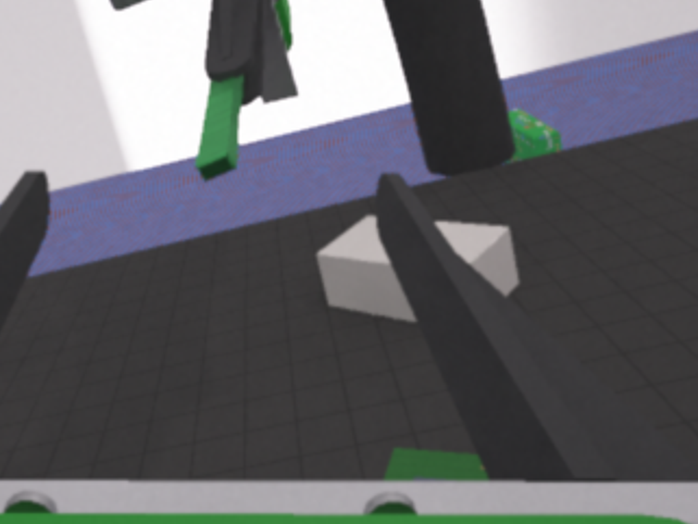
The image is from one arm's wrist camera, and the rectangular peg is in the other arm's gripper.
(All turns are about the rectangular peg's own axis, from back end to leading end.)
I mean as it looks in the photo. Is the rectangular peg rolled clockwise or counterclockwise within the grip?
Counterclockwise
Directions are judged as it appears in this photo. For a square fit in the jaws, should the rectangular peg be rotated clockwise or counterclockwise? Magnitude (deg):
10° clockwise
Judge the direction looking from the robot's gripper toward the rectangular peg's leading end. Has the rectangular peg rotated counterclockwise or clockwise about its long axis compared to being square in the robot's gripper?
Clockwise
